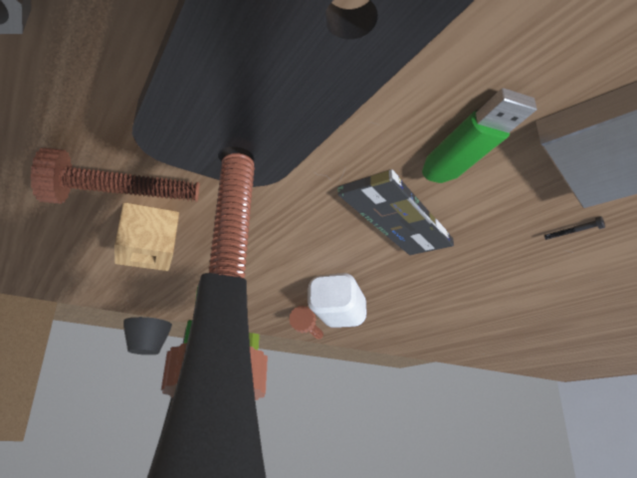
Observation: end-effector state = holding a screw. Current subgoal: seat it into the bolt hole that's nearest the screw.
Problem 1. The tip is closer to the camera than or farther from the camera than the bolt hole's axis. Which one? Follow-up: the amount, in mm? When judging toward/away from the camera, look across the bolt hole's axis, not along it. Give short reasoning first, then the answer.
Tip at [238, 163], bolt hole at [236, 157]
Gap along the axis ≈ 1.6 mm
Pushed straight in, it lands at [238, 157]
Its miss has a component of 0.0 px farther from the camera
Scale that way ≈ 2.3 px/mm
Offset = 0.0 / 2.3 = 0.0 mm
Answer: 0.0 mm

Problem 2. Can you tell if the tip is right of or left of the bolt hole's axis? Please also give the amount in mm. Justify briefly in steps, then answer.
Tip at [238, 163], bolt hole at [236, 157]
Gap along the axis ≈ 1.6 mm
Pushed straight in, it lands at [238, 157]
Its miss has a component of 2.6 px right
Scale that way ≈ 4.16 px/mm
Offset = 2.6 / 4.16 = 0.6 mm
Answer: 0.6 mm right

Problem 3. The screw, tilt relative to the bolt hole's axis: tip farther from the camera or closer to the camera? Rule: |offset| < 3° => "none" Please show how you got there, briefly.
Tip at [238, 163]
20 mm back along its center line: [230, 234]
If it were straight, that would be at [231, 237]
The difference has a component of 3.3 px closer to the camera
At about 1.83 px/mm, that's 3.3 / 1.83 = 1.8 mm
Its tail end leans asin(1.8 / 20) = 5° that way, so its tip points farther from the camera
Answer: Farther

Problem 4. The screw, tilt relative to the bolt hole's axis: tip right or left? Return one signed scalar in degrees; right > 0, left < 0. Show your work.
Tip at [238, 163]
20 mm back along its center line: [230, 234]
If it were straight, that would be at [231, 237]
The difference has a component of 0.8 px left
At about 4.53 px/mm, that's 0.8 / 4.53 = 0.2 mm
Its tail end leans asin(0.2 / 20) = 1° that way, so its tip points right
Answer: 1

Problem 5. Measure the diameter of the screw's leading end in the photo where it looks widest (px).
32

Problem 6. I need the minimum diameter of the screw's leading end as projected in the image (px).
20

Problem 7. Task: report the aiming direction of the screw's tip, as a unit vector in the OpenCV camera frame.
[0.00, -0.87, 0.49]

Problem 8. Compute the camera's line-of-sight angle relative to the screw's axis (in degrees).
52
